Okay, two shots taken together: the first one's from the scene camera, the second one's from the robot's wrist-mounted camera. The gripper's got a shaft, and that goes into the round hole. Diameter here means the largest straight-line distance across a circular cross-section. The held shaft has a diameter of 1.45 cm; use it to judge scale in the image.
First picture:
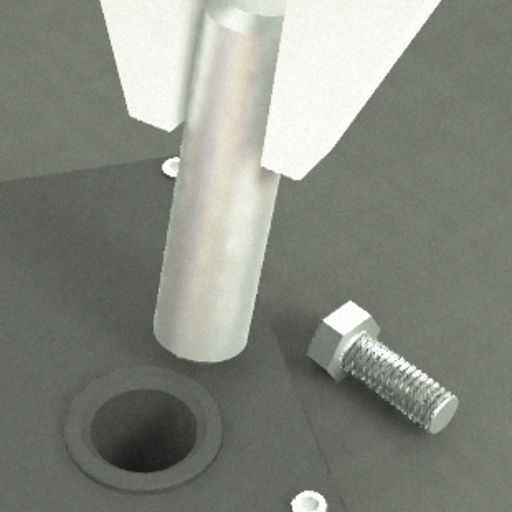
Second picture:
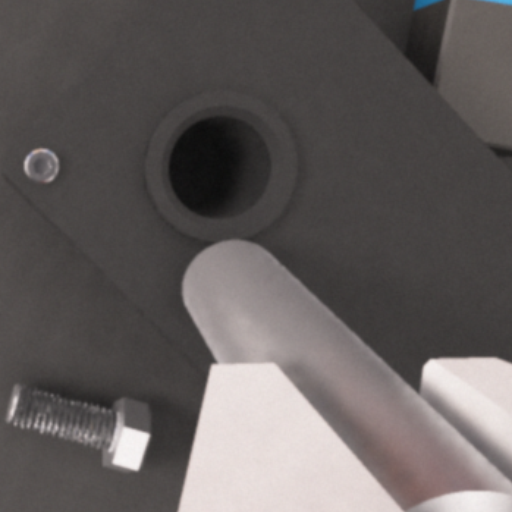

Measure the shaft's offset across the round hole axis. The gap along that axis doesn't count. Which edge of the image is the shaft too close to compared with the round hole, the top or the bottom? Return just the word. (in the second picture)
bottom

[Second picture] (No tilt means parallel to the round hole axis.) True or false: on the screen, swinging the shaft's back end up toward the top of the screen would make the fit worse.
False

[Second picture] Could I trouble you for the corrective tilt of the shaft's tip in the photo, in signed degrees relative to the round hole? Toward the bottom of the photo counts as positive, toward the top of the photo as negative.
+12°

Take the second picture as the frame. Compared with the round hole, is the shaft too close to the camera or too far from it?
Too far

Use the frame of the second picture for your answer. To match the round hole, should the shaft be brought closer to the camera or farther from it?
Closer
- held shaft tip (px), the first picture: (198, 342)
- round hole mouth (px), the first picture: (144, 423)
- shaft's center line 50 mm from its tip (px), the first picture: (250, 48)
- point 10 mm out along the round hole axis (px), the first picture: (143, 378)
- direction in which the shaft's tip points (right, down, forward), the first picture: [-0.14, 0.83, 0.54]
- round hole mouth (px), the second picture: (222, 168)
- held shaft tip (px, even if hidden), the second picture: (227, 281)
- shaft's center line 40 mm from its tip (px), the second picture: (354, 444)
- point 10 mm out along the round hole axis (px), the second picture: (246, 168)
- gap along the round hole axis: 1 mm
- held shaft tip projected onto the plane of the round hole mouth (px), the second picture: (224, 279)
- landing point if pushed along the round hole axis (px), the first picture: (198, 348)
